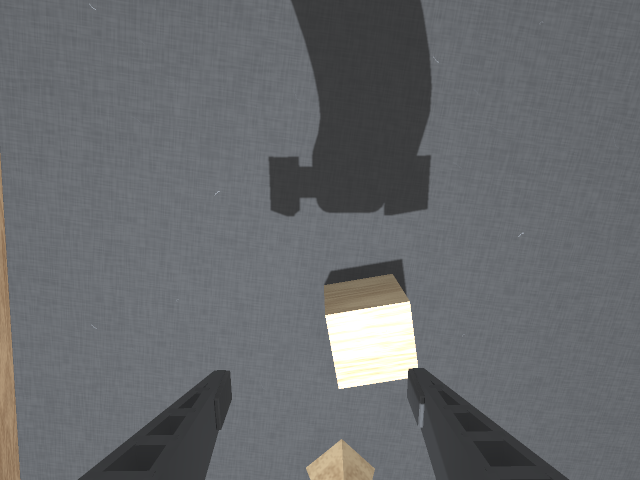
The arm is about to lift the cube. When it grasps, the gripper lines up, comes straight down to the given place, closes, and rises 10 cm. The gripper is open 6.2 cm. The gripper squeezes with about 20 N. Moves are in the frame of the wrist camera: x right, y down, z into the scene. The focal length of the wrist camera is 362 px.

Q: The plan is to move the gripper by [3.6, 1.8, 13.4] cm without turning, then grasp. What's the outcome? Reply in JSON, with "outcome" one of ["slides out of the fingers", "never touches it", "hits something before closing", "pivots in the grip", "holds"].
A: {"outcome": "holds"}
